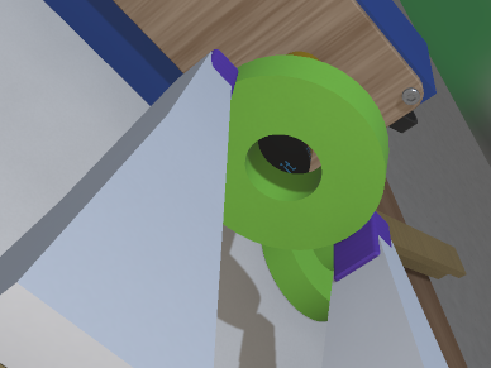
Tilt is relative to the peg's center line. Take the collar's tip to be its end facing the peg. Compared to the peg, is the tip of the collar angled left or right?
Right.

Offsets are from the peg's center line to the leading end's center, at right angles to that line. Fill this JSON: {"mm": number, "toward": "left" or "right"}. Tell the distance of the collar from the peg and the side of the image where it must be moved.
{"mm": 3.0, "toward": "left"}

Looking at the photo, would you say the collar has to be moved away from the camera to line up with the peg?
Yes

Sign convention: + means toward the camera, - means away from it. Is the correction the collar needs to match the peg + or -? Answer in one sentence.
The correction is -.

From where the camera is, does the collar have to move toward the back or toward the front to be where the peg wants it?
back
